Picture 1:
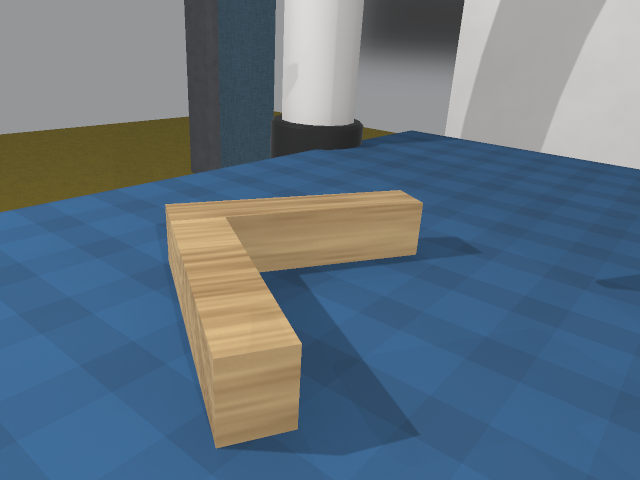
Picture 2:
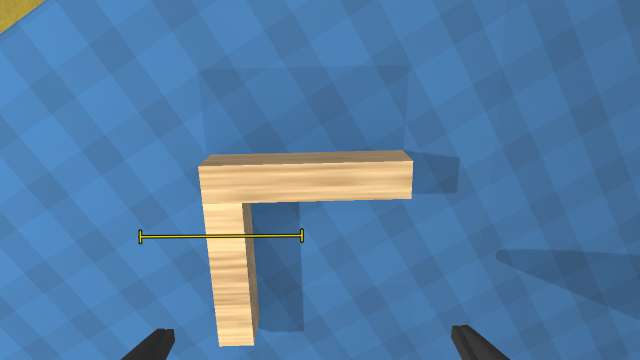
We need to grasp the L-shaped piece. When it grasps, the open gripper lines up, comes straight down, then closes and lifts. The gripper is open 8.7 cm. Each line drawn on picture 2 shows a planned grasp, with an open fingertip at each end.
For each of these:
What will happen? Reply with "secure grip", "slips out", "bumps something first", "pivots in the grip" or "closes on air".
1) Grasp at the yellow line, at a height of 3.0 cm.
closes on air
